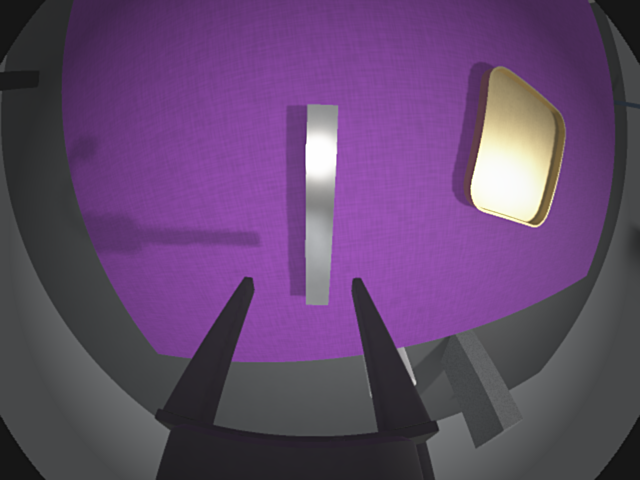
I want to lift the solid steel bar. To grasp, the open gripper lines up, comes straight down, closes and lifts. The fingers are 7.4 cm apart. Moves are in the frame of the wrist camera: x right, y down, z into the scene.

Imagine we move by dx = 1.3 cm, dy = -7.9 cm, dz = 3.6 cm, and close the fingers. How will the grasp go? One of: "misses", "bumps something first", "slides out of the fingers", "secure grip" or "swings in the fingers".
secure grip

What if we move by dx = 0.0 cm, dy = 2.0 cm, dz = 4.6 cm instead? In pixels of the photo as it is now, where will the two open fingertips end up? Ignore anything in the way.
[268, 295] and [344, 295]

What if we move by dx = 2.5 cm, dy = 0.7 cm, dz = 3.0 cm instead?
[290, 286] and [374, 285]
